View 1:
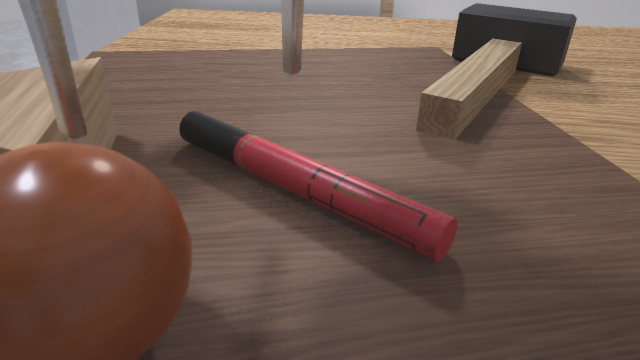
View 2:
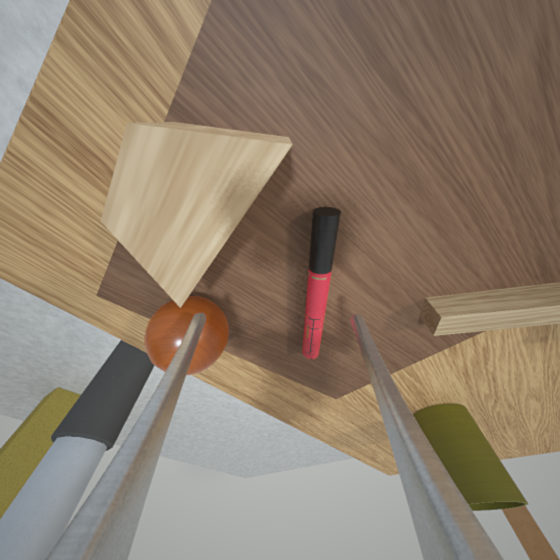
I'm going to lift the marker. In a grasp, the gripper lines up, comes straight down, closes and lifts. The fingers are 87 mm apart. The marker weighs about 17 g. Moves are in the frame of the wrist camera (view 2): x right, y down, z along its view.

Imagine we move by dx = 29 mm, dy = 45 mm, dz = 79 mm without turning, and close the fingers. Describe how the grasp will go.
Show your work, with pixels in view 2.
Open fingertips: [263, 348] and [352, 349]
Their height above the table: 8 mm
Way in: clear.
The fingers overlap it by 8 mm from their tips.
Width at the pads: 15 mm
Once gripped, the pads press on it head-on.
Weight: about 17 g
Center of mass: [316, 299], 66 mm horizontally from the middle of where it's gripped
The pads can hold that.
Answer: It's held firmly, and lifts cleanly.
